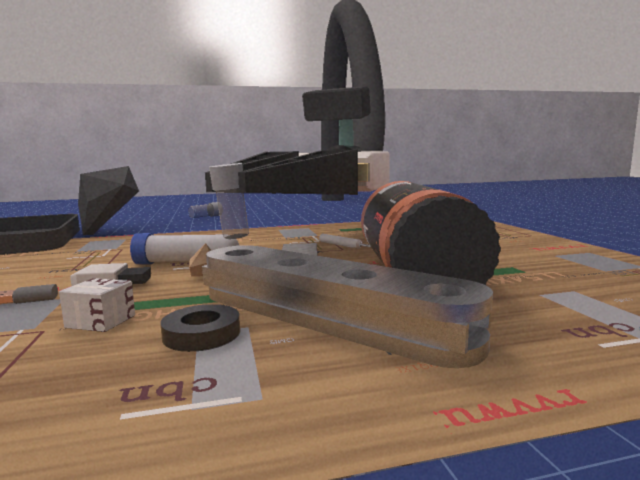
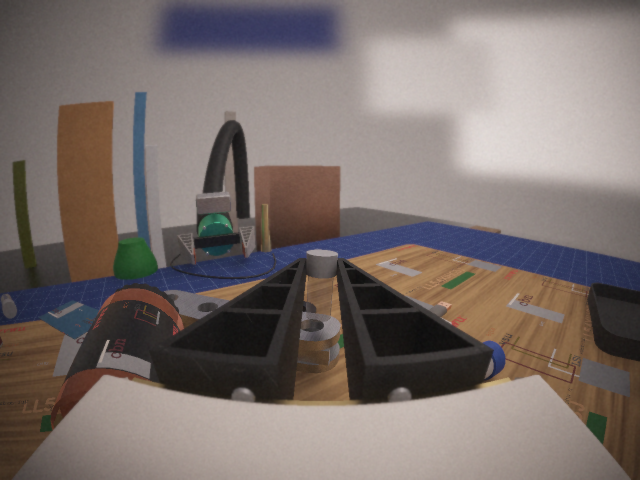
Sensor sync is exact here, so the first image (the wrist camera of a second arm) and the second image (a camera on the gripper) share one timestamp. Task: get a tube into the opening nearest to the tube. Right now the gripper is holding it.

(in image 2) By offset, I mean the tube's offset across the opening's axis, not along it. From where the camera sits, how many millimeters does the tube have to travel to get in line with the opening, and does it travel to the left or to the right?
5 mm, to the left
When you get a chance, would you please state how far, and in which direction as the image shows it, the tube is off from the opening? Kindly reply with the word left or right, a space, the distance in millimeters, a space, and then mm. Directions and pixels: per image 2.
right 5 mm
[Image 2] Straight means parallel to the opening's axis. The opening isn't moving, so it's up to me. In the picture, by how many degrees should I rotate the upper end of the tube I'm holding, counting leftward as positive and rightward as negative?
3°
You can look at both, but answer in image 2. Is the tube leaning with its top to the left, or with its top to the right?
Top to the right
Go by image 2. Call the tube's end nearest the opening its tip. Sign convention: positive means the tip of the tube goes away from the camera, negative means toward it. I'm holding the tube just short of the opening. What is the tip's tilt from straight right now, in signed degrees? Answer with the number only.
-4
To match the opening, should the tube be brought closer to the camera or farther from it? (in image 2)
Farther
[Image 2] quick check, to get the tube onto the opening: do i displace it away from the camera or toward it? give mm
away from the camera, 5 mm
